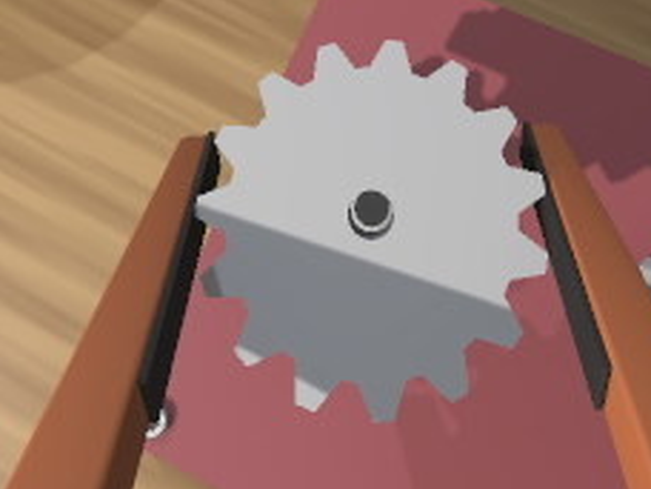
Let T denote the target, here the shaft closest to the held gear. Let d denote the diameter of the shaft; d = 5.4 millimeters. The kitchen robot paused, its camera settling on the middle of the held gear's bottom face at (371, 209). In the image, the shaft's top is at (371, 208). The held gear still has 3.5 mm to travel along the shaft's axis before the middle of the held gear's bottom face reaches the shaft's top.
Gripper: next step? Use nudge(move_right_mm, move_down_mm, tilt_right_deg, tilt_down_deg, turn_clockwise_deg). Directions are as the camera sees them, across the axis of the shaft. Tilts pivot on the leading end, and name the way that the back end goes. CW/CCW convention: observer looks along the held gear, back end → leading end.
nudge(0.0, 0.0, 0, 0, 0)
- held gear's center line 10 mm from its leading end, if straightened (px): (371, 214)
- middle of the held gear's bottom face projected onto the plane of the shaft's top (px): (371, 208)
